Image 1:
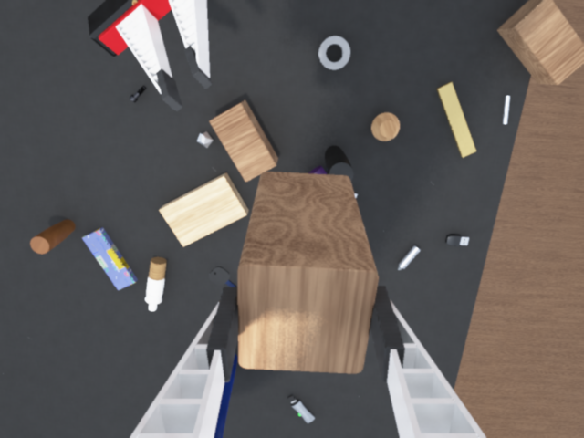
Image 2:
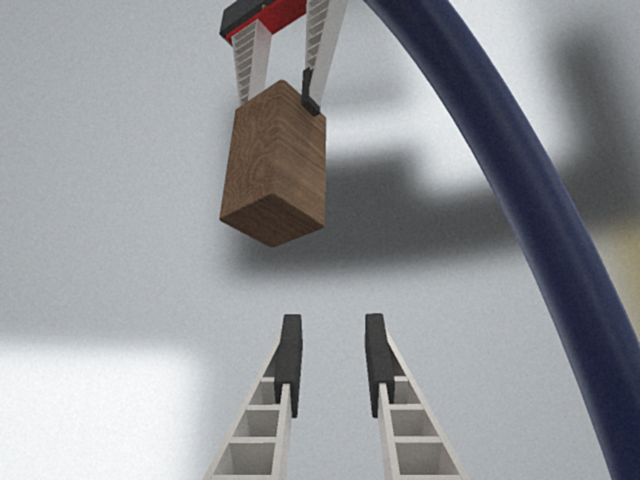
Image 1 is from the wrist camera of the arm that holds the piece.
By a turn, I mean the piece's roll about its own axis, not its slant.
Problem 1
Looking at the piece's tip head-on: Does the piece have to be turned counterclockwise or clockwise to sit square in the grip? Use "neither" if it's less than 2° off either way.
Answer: clockwise
